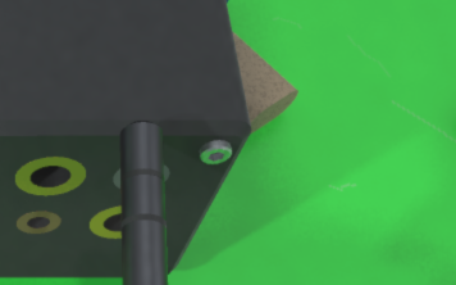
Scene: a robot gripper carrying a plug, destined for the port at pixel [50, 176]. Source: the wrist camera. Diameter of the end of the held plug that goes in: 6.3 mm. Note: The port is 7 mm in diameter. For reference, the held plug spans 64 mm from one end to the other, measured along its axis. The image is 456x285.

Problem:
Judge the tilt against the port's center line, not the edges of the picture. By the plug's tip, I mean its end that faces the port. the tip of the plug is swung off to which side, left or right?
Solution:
right
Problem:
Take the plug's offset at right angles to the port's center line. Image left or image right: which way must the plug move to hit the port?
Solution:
Image left
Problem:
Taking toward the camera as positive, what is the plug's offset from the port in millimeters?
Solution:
14.4 mm
